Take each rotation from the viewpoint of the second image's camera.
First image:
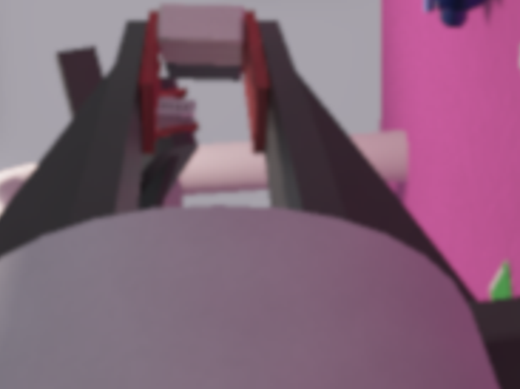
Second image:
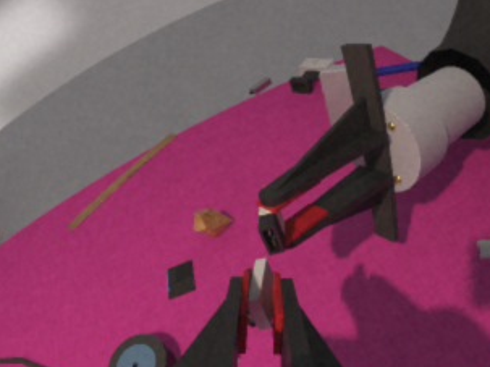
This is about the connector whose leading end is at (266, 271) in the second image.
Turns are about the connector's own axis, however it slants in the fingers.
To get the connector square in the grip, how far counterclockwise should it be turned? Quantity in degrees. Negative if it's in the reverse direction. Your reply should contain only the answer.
-21
